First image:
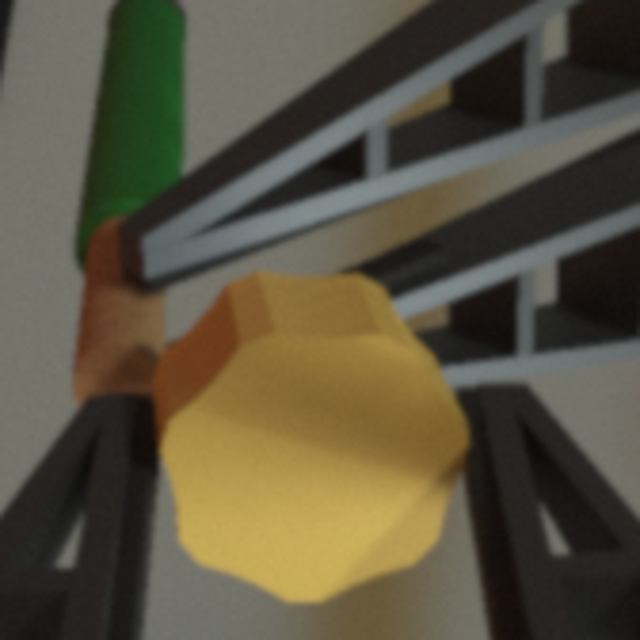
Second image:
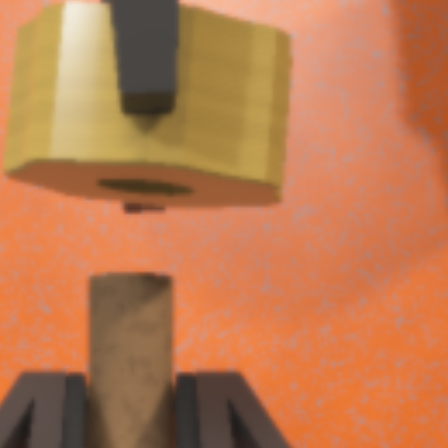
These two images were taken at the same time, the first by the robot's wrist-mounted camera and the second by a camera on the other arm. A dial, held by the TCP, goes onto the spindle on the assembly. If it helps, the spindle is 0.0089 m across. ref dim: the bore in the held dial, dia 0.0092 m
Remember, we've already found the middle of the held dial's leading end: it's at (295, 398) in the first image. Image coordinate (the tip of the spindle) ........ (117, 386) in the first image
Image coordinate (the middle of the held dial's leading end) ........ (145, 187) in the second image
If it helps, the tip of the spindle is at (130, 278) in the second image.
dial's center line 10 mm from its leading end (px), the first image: (309, 447)
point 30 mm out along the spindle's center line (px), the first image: (105, 574)
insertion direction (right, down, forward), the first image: [-0.09, -0.40, 0.91]
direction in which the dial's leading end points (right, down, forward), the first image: [-0.15, -0.31, 0.94]
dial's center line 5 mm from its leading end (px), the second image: (149, 134)
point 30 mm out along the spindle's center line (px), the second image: (130, 1)
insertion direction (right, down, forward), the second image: [0.00, 0.98, -0.18]
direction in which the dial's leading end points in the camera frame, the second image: [-0.09, 0.99, -0.11]
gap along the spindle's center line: 6.0 mm
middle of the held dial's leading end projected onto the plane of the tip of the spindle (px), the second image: (145, 251)
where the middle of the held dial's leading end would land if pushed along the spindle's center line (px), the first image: (292, 365)
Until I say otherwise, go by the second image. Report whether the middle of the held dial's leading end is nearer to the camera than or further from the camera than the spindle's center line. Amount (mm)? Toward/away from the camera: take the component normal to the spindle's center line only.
nearer, 16.7 mm
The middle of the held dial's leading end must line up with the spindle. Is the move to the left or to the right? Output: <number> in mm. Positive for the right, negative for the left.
-1.4
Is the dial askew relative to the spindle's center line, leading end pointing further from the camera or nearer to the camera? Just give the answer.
further
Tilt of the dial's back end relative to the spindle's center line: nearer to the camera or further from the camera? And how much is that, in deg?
nearer, 4 degrees
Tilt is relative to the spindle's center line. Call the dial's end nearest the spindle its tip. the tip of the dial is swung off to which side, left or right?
left
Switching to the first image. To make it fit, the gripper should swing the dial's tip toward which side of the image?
Right
